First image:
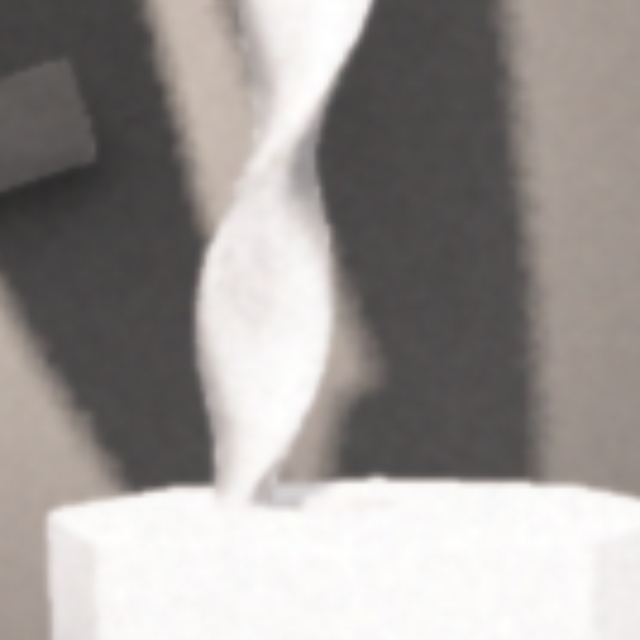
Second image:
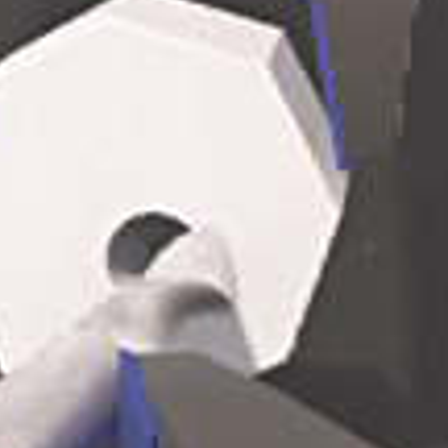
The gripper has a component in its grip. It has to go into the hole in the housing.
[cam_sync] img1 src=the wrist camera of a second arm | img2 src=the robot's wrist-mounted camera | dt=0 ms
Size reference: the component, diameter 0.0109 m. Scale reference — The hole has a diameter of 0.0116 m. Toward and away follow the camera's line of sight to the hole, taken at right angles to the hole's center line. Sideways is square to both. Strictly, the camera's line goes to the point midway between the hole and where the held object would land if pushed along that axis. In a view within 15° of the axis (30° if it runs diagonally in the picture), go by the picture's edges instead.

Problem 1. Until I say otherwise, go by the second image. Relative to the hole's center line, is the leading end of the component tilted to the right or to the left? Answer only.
Right
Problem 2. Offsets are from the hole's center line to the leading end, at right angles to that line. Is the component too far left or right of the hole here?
right
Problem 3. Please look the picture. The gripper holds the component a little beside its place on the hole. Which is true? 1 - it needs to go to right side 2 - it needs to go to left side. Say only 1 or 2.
2
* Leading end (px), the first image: (243, 495)
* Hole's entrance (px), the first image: (325, 504)
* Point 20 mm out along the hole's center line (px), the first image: (323, 246)
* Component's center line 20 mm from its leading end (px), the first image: (272, 243)
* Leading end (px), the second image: (213, 270)
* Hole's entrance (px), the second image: (154, 259)
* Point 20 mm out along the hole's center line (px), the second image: (127, 312)
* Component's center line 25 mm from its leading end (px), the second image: (150, 326)
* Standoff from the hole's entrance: 0.6 mm
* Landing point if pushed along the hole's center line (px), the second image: (213, 268)
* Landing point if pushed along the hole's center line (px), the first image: (243, 503)
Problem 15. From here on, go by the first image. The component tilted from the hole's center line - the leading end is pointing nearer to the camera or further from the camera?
Further
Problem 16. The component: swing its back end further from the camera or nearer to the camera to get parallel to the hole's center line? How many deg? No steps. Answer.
Further, 4°
